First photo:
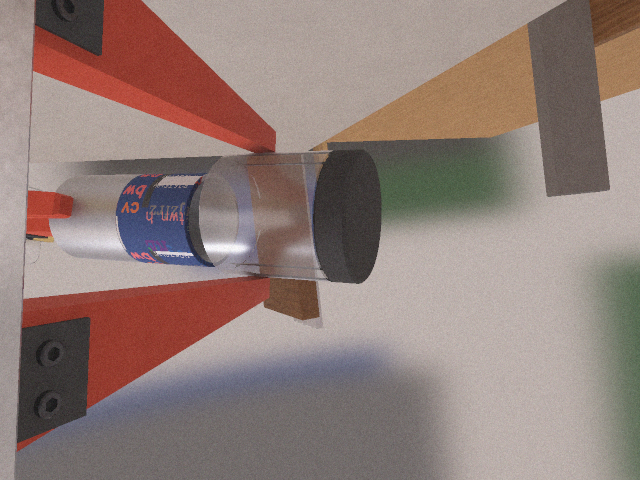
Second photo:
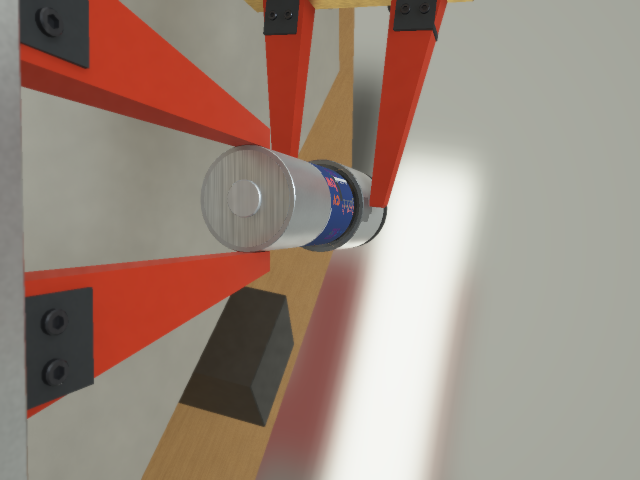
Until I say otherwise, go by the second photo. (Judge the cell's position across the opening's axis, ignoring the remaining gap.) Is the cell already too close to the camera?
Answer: Yes
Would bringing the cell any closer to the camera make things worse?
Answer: Yes
